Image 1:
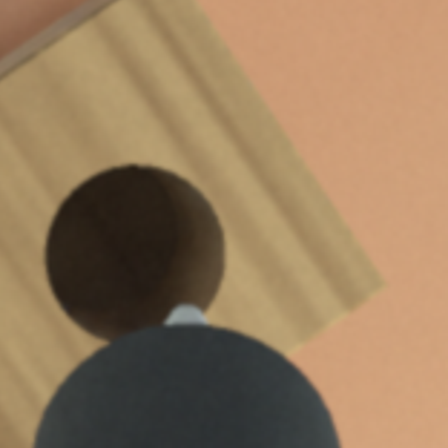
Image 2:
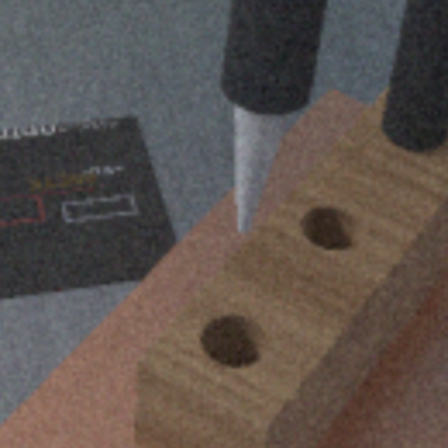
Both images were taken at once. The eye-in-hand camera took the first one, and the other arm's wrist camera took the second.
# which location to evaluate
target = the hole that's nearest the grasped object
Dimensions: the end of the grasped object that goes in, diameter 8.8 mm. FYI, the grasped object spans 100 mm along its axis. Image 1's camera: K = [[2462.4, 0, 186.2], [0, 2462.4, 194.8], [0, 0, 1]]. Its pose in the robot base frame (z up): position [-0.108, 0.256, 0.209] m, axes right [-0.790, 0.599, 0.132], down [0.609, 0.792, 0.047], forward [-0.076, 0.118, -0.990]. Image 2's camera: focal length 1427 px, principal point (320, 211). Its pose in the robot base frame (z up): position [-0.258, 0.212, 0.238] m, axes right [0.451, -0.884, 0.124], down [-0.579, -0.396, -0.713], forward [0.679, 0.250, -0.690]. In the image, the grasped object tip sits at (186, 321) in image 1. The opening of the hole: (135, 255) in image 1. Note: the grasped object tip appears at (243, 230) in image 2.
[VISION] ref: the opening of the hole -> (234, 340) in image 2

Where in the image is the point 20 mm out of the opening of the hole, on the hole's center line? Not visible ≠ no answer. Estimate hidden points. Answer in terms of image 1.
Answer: (176, 281)

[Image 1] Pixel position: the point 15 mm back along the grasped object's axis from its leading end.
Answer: (186, 407)

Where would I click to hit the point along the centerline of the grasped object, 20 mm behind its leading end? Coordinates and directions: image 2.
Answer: (261, 117)

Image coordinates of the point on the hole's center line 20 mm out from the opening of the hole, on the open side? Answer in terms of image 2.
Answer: (244, 257)

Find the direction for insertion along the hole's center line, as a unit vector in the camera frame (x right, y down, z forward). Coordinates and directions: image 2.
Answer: [-0.12, 0.71, 0.69]

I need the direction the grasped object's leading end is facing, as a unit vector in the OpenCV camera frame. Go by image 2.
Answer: [-0.16, 0.84, 0.52]

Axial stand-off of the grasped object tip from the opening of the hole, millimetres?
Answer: 24.3 mm

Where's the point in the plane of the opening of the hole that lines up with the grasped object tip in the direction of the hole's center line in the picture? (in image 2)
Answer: (230, 333)

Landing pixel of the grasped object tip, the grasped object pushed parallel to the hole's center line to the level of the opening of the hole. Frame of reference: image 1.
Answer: (135, 283)

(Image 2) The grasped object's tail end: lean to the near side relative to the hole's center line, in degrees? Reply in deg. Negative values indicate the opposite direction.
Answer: -12

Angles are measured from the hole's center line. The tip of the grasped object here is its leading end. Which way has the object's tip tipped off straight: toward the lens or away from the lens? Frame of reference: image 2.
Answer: Toward the lens, by 12°.

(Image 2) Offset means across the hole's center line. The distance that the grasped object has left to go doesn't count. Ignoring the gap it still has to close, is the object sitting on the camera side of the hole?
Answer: No

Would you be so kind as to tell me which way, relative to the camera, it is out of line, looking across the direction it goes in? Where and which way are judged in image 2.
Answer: Away from the camera

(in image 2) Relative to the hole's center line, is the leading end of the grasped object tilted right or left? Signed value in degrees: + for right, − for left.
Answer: -2

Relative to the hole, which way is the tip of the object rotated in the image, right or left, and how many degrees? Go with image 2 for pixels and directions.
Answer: Left, 2 degrees

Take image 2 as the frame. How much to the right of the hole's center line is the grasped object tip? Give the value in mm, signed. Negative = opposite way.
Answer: -0.8

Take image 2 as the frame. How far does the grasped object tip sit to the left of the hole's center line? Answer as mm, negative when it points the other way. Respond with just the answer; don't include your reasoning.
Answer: 0.8

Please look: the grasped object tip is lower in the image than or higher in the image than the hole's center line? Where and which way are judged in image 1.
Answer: Lower

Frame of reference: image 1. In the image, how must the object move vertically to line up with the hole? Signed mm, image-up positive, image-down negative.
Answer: +1.7 mm
